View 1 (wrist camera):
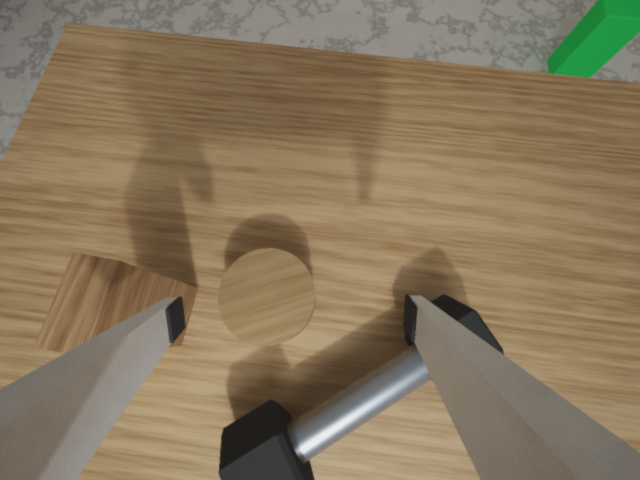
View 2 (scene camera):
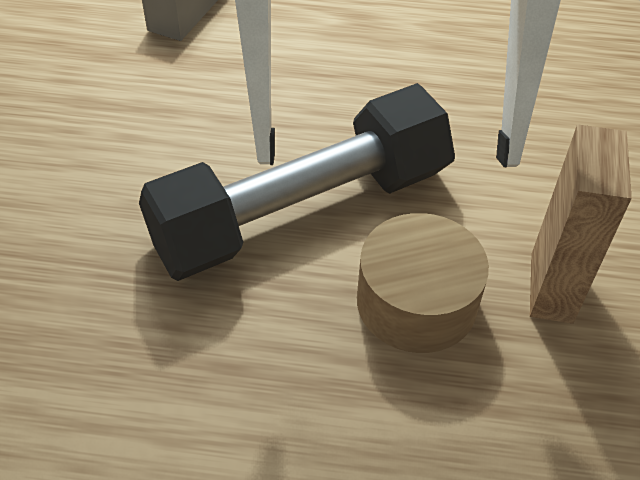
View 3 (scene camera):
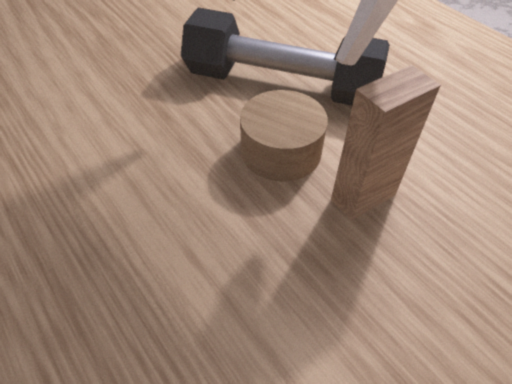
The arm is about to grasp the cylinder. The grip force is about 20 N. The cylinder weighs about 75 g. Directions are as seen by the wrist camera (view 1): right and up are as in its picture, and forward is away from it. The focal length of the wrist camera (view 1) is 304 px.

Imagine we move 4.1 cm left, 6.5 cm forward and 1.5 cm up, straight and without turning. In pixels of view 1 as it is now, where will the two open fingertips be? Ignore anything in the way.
(167, 268) and (320, 267)

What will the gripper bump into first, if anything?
The tall wooden block

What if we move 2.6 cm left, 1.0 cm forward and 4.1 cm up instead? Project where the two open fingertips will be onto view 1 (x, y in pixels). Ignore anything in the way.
(142, 228) and (348, 226)

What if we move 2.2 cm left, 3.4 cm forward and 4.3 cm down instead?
(172, 370) and (351, 368)

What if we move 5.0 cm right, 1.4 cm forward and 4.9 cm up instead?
(290, 214) and (489, 213)
